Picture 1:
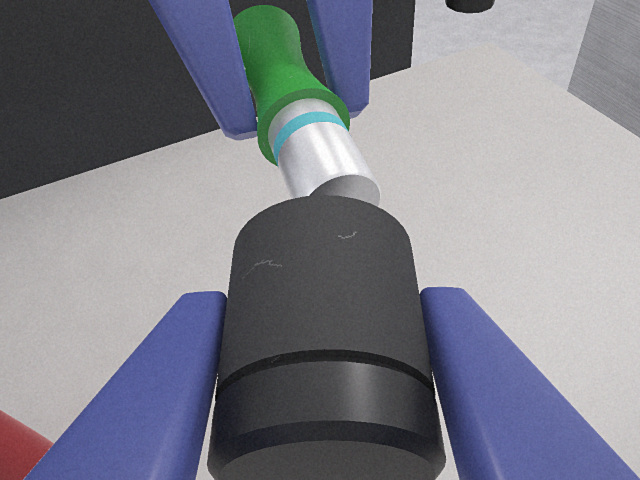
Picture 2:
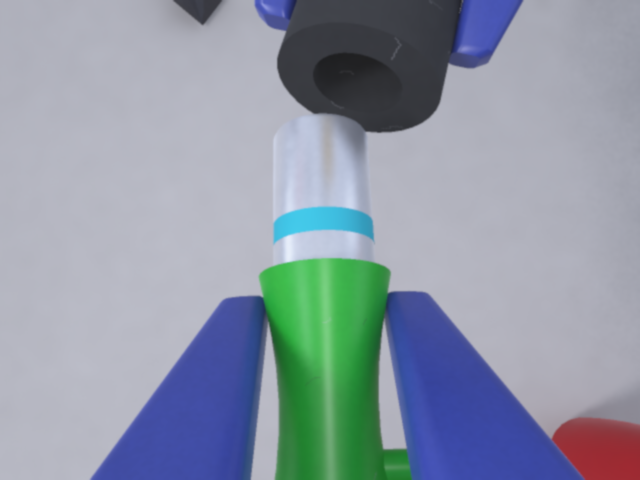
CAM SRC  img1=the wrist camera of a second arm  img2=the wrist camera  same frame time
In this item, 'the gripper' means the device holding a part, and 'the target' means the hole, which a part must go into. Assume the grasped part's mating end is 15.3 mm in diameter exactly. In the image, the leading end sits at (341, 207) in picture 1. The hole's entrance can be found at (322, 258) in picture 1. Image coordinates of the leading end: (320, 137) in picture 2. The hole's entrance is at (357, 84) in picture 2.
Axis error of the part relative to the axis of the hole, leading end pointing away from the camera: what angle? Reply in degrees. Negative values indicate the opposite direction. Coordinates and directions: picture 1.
-1
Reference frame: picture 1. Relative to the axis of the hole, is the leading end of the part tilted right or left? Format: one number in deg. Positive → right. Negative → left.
16
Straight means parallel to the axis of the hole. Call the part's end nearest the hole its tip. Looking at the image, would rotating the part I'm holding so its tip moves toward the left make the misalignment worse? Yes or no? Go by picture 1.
No
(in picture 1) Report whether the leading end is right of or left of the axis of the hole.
right
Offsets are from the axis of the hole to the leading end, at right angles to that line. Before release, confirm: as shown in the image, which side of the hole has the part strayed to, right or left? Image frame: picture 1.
Right
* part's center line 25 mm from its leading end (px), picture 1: (302, 127)
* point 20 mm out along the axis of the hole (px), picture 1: (321, 174)
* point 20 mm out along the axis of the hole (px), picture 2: (327, 187)
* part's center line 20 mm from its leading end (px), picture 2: (324, 254)
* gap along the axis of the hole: 11.5 mm
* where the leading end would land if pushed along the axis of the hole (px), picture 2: (337, 80)
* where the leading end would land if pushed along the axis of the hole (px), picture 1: (344, 258)
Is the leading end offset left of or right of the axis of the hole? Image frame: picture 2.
left
